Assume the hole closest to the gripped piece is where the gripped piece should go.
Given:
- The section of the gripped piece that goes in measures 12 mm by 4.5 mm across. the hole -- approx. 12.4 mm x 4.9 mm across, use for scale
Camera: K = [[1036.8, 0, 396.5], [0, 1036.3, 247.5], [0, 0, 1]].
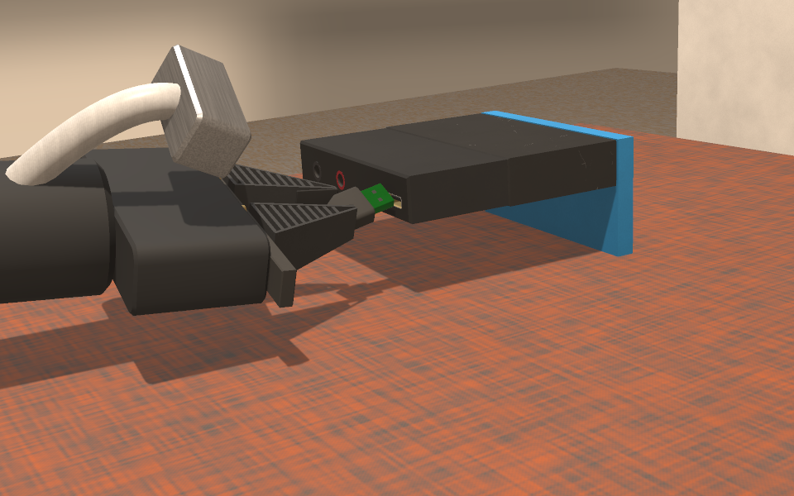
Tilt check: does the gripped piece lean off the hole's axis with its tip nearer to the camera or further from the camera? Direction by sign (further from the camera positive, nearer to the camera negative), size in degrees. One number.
-1

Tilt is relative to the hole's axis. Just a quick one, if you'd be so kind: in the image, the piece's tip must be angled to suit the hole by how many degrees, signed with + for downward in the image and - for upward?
+11°

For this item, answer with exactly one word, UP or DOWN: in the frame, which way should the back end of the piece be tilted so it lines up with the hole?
UP

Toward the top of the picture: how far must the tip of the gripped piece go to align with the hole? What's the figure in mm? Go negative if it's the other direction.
-3

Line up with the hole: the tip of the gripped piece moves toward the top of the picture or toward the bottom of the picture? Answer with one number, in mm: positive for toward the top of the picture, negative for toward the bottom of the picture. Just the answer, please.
-3

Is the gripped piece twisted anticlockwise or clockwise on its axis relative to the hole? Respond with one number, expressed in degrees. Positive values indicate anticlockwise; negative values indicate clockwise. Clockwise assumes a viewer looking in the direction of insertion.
-34

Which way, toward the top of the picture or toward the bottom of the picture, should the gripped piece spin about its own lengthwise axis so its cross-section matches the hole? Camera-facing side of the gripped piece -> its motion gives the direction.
Up

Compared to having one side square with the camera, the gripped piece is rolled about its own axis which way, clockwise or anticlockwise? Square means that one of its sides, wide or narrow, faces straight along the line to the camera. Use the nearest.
Anticlockwise

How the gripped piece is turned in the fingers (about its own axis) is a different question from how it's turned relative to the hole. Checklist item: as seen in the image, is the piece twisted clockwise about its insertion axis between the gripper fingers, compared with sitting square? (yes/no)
Yes

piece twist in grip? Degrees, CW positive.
+23°

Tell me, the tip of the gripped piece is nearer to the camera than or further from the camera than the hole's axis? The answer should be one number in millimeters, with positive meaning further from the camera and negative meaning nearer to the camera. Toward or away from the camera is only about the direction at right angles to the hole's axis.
3
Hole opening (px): (394, 200)
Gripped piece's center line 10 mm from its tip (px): (368, 202)
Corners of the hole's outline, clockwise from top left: (388, 193), (400, 197), (401, 208), (388, 203)
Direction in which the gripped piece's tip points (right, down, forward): [0.84, -0.37, 0.41]
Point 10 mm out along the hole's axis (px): (375, 204)
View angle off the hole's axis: 63°
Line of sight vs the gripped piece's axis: 65°
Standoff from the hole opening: 2 mm
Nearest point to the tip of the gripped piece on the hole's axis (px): (391, 201)
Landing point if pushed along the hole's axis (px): (390, 194)
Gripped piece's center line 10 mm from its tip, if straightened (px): (367, 198)
